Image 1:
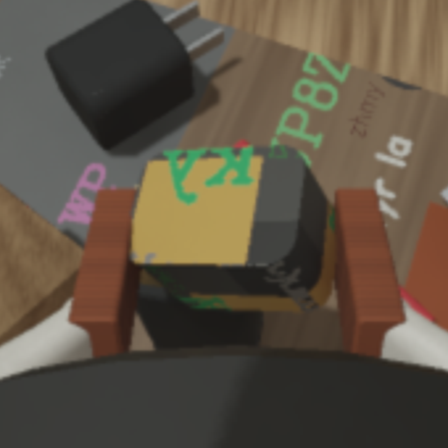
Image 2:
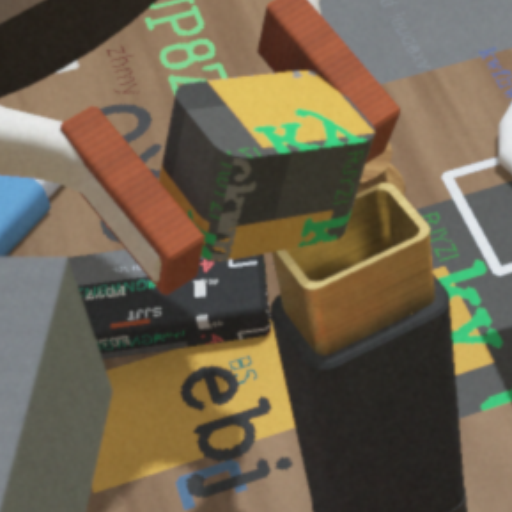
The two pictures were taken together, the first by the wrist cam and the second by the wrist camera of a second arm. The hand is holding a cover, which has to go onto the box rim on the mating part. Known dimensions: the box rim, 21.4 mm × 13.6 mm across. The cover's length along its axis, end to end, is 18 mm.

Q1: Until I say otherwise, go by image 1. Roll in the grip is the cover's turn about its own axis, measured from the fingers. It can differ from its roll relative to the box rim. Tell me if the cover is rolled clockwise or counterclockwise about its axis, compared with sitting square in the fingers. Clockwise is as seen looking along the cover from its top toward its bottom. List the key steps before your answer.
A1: Across its bottom, its midline runs from (249, 310) to (265, 204)
Square in the fingers, that would run from (258, 310) to (256, 205)
So it's rolled about 10° clockwise
Final answer: clockwise
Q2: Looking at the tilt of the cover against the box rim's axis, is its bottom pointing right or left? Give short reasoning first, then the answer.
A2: Bottom at (257, 255)
10 mm back along its center line: (233, 227)
If it were straight, that would be at (258, 232)
The difference has a component of 23.8 px left
At about 7.02 px/mm, that's 23.8 / 7.02 = 3.4 mm
Its top leans asin(3.4 / 10) = 20° that way, so its bottom points right
Final answer: right
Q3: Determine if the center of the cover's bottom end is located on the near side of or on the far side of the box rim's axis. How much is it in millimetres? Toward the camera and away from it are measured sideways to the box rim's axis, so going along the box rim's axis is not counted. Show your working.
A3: Image 1: bottom at (257, 255), box rim at (188, 227)
Image 2: bottom at (251, 214), box rim at (349, 234)
Let g be the gap along the axis, d the offset away from image 1's camera, and s the offset to the right in image 1
s ≈ 10.5 mm
In image 1 it looks -6.3 mm out along the axis: 0.36 g + 0.93 d - 0.11 s = -6.3
In image 2 it looks 4.7 mm out along the axis: 0.7 g - 0.55 d - 0.45 s = 4.7
Solving: g = 7.0 mm, d = -8.2 mm
Final answer: 8.2 mm to the near side
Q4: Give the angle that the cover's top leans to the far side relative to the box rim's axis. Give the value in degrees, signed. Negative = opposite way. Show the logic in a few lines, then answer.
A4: Bottom at (257, 255)
10 mm back along its center line: (233, 227)
If it were straight, that would be at (258, 232)
The difference has a component of 8.8 px to the far side
At about 6.69 px/mm, that's 8.8 / 6.69 = 1.3 mm
Its top leans asin(1.3 / 10) = 7° that way, so its bottom points to the near side
Final answer: 7
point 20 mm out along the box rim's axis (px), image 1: (178, 177)
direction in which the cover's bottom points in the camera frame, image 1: [0.36, 0.55, 0.75]
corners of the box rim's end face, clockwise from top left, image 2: (264, 236), (388, 179), (434, 232), (307, 293)
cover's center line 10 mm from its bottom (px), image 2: (265, 158)
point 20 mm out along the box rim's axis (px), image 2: (334, 133)
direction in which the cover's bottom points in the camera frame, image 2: [-0.31, 0.73, 0.62]
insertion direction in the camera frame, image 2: [0.01, 0.63, 0.78]
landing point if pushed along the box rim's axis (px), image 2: (259, 248)
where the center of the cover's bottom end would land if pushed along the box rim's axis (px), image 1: (257, 269)
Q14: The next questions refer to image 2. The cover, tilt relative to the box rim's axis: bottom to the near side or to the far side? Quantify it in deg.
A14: 6° to the near side
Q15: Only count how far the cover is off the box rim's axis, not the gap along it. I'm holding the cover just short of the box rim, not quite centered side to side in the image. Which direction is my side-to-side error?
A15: Leftward.
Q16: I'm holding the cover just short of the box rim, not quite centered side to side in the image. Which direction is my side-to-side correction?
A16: Rightward.
